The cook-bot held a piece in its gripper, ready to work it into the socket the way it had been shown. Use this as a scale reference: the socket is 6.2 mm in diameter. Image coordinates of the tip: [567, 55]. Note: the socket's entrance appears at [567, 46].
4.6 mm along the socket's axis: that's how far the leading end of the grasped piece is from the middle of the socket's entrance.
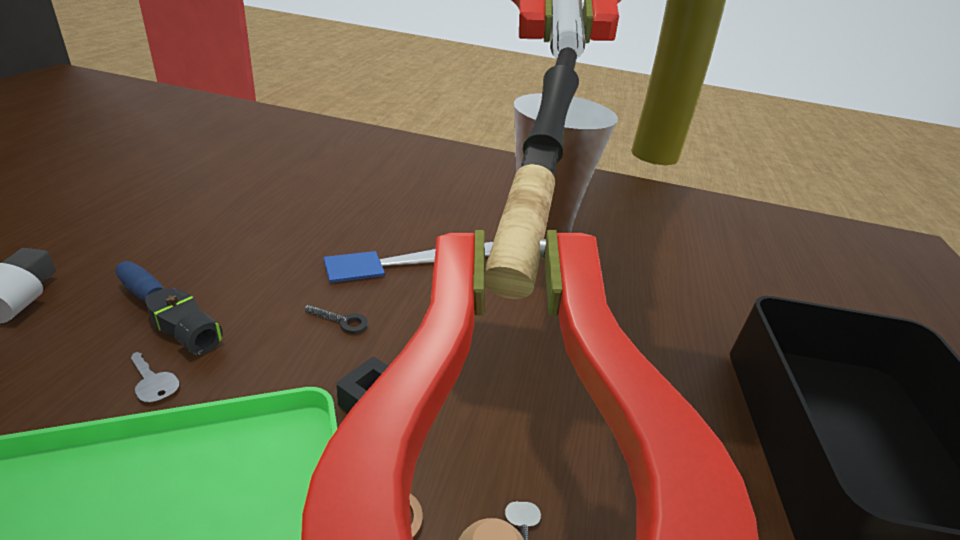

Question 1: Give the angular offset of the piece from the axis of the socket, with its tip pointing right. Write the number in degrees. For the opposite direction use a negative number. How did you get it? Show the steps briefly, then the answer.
Tip at [567, 55]
50 mm back along its center line: [536, 173]
If it were straight, that would be at [572, 171]
The difference has a component of 35.5 px left
At about 4.36 px/mm, that's 35.5 / 4.36 = 8.1 mm
Its tail end leans asin(8.1 / 50) = 9° that way, so its tip points right
=> 9
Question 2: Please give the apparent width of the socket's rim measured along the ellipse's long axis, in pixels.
22
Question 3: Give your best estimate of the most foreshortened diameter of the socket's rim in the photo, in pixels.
20
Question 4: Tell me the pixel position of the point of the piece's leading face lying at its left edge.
[558, 55]
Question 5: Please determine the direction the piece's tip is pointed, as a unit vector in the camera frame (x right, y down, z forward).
[0.24, -0.78, 0.58]
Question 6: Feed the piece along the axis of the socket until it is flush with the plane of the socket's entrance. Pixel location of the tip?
[567, 47]
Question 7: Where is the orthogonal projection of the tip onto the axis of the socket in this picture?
[568, 55]
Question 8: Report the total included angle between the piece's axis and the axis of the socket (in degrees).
9
